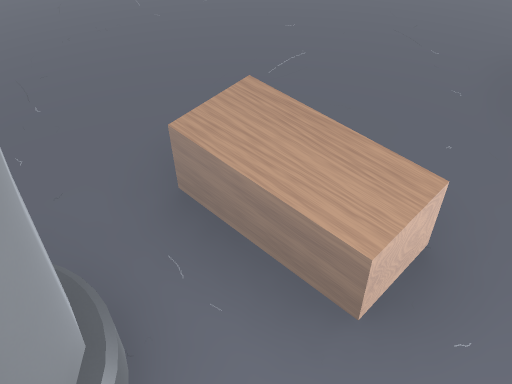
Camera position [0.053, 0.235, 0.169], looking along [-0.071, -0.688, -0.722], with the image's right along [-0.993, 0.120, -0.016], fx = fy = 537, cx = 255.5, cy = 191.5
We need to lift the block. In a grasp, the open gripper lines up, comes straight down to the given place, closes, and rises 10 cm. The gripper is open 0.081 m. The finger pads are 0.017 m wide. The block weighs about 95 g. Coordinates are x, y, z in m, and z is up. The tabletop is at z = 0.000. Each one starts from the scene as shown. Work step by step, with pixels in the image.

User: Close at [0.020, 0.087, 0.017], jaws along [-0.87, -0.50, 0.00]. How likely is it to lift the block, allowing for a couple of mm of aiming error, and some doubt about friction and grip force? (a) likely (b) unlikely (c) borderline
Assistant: Open fingertips: [214, 229] and [371, 140]
Their height above the table: 0.017 m
Way in: clear.
The fingers overlap it by 0.018 m from their tips.
Width at the pads: 0.049 m
Once gripped, the pads press on it about 10° from head-on.
Weight: about 95 g
Center of mass: [298, 184], 0.002 m horizontally from the middle of where it's gripped
The pads can hold that.
Answer: a

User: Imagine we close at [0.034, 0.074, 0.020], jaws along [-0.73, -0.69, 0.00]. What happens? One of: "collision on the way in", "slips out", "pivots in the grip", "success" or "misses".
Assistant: Open fingertips: [190, 215] and [317, 109]
Their height above the table: 0.020 m
Way in: clear.
The fingers overlap it by 0.015 m from their tips.
Width at the pads: 0.046 m
Once gripped, the pads press on it head-on.
Weight: about 95 g
Center of mass: [298, 184], 0.020 m horizontally from the middle of where it's gripped
The pads can hold that.
Answer: success

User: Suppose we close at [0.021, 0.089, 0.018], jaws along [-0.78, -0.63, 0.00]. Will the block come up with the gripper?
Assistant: Open fingertips: [221, 241] and [357, 134]
Their height above the table: 0.018 m
Way in: clear.
The fingers overlap it by 0.017 m from their tips.
Width at the pads: 0.046 m
Once gripped, the pads press on it head-on.
Weight: about 95 g
Center of mass: [298, 184], 0.001 m horizontally from the middle of where it's gripped
The pads can hold that.
Answer: Yes

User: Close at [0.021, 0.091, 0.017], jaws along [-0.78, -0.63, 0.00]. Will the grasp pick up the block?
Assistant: Open fingertips: [223, 249] and [359, 140]
Their height above the table: 0.017 m
Way in: clear.
The fingers overlap it by 0.019 m from their tips.
Width at the pads: 0.045 m
Once gripped, the pads press on it head-on.
Weight: about 95 g
Center of mass: [298, 184], 0.001 m horizontally from the middle of where it's gripped
The pads can hold that.
Answer: Yes.

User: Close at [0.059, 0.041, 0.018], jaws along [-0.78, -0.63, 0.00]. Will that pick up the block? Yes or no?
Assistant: Open fingertips: [121, 161] and [257, 78]
Their height above the table: 0.018 m
Way in: clear.
Between the pads: nothing. They close 0.005 m to the side of it.
Answer: No
